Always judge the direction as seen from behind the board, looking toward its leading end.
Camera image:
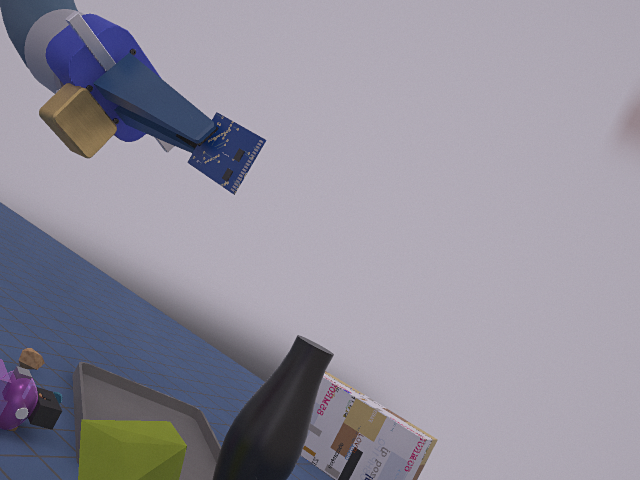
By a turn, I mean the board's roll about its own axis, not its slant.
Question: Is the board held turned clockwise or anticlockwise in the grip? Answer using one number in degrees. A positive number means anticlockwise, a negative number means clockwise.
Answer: -22
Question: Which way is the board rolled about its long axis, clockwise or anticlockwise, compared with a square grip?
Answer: Clockwise
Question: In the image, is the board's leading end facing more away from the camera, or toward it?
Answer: Toward
